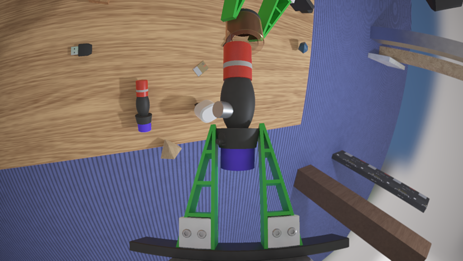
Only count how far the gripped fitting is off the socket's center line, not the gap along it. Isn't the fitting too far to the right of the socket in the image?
No
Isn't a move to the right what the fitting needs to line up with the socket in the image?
Yes
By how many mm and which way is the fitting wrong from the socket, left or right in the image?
5.2 mm left
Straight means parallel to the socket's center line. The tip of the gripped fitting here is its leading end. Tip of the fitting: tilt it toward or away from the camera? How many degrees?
Away, 22°
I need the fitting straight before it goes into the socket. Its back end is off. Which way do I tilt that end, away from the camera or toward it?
Toward the camera.
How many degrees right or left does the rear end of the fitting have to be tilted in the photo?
2° right.
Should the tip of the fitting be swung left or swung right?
It should be swung left.
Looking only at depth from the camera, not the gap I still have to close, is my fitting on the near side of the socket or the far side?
It's on the near side.
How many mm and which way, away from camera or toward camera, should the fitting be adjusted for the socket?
5.2 mm away from the camera.
